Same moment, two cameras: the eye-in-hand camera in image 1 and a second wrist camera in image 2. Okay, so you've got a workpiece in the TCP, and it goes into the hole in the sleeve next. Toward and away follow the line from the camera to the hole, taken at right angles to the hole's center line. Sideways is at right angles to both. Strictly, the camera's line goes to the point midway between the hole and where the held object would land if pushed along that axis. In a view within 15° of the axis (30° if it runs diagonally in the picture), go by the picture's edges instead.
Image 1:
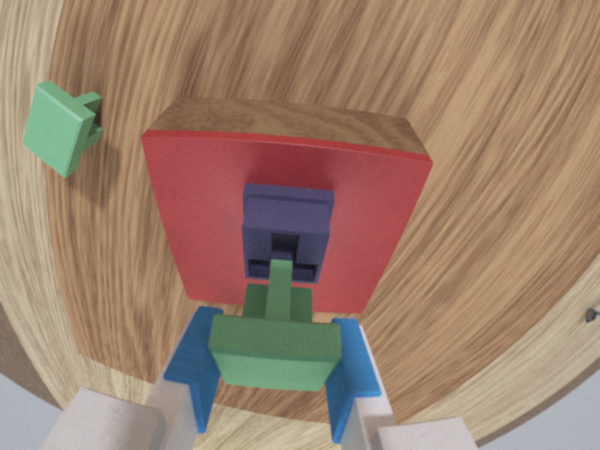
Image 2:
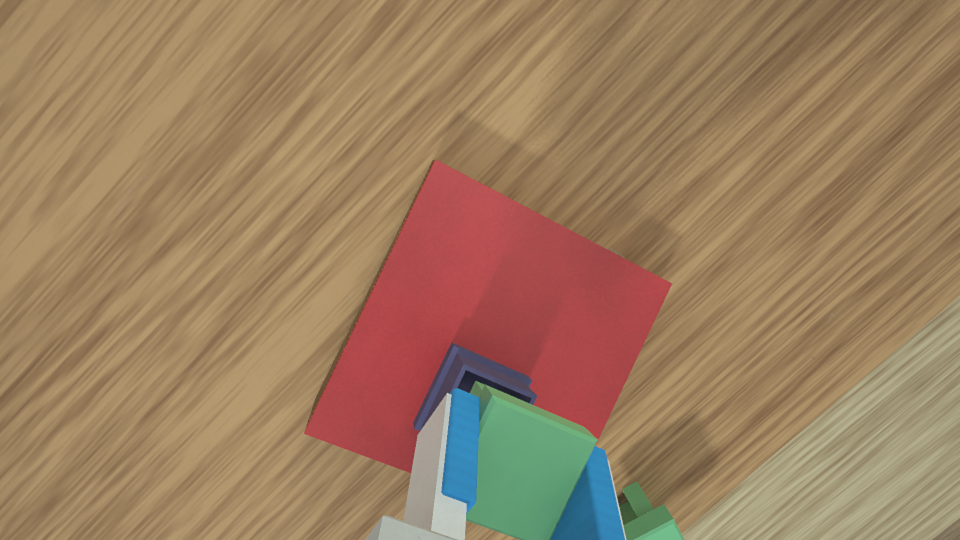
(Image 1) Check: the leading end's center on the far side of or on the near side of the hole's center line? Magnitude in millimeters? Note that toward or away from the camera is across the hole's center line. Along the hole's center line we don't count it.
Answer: 1.0 mm to the far side

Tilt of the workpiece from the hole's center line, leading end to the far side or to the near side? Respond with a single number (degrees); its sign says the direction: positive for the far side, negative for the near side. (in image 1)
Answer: 0
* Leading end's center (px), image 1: (280, 279)
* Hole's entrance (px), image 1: (283, 258)
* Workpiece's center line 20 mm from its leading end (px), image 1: (275, 335)
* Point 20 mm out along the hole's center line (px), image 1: (279, 310)
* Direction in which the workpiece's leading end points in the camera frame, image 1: [0.03, -0.70, 0.71]
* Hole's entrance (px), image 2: (483, 418)
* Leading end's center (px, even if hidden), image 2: (491, 425)
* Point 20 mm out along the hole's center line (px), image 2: (497, 444)
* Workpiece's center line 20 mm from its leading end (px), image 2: (507, 453)
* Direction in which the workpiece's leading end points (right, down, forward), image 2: [-0.20, -0.09, 0.98]
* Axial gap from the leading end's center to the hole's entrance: 7.9 mm
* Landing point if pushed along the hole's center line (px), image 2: (485, 416)
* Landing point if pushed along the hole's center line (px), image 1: (281, 260)
